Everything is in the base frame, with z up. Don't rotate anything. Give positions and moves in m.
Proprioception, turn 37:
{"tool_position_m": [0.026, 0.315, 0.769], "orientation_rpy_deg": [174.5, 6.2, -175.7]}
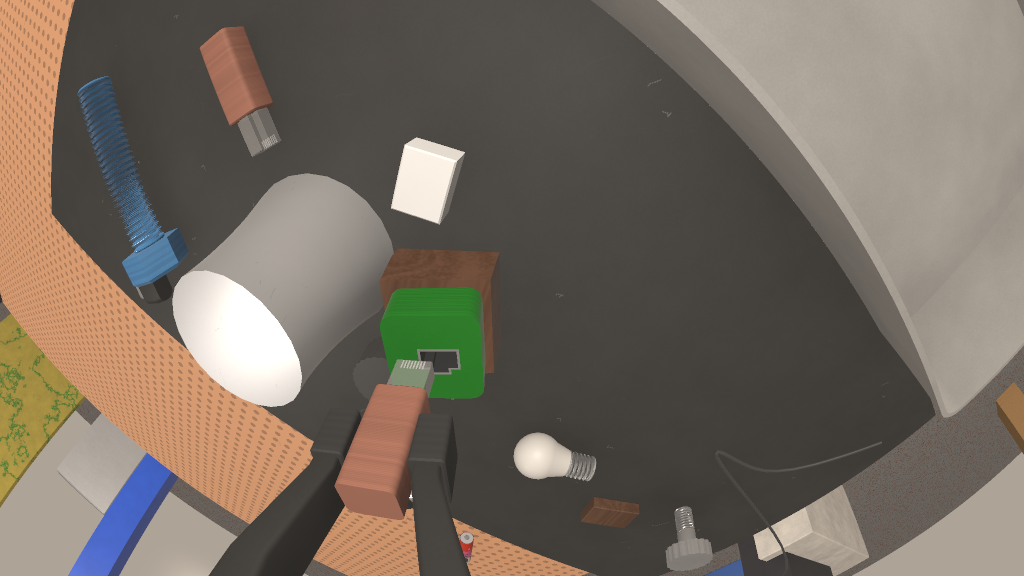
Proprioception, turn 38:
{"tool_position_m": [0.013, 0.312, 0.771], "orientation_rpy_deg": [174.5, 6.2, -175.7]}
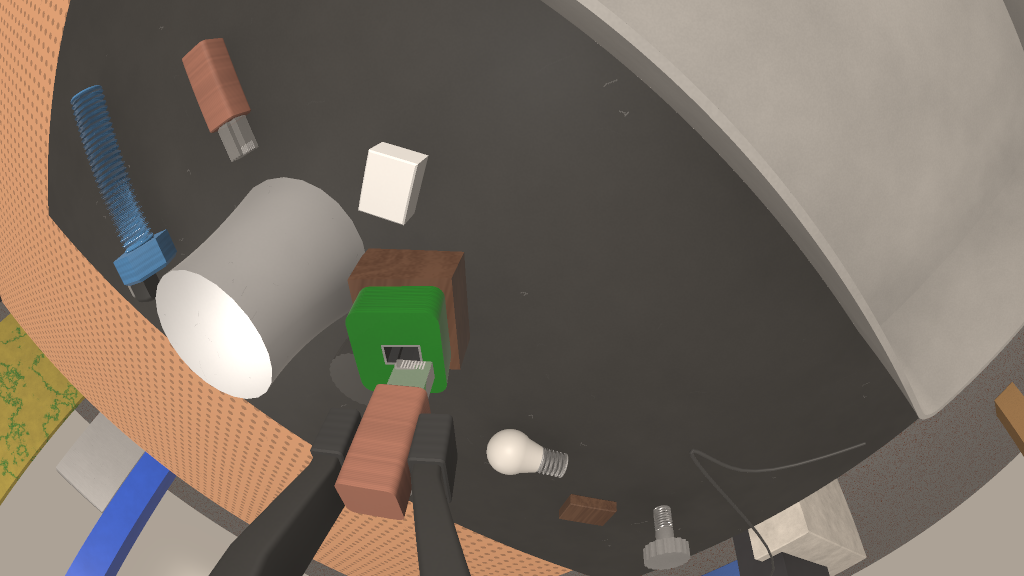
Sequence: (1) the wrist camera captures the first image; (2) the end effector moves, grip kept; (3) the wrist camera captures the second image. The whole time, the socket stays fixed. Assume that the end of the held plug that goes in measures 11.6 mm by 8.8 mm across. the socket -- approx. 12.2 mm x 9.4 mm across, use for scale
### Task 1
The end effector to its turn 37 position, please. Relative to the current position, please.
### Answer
[0.013, 0.003, -0.002]

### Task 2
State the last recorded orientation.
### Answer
[174.5, 6.2, -175.7]
